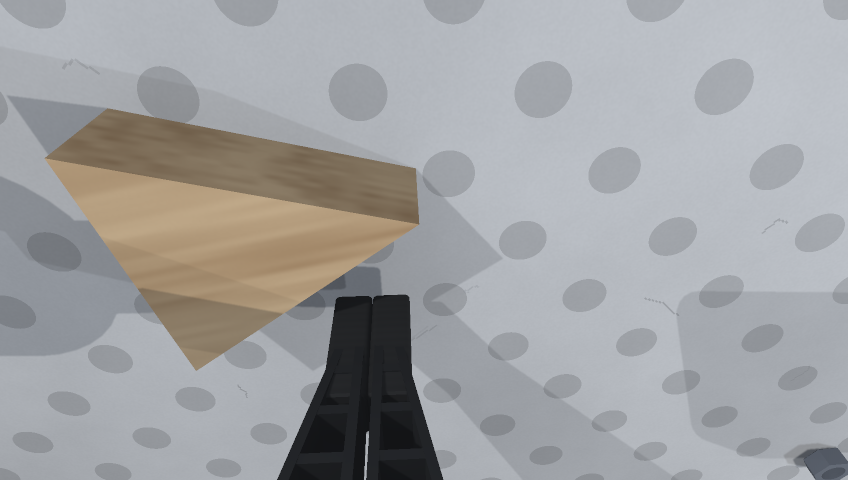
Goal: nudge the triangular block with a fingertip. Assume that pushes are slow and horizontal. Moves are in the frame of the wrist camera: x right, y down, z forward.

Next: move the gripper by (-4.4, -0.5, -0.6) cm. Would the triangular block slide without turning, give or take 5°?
No

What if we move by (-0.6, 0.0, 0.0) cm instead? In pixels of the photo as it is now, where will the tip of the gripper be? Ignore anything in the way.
(350, 314)

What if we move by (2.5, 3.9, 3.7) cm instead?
(460, 413)
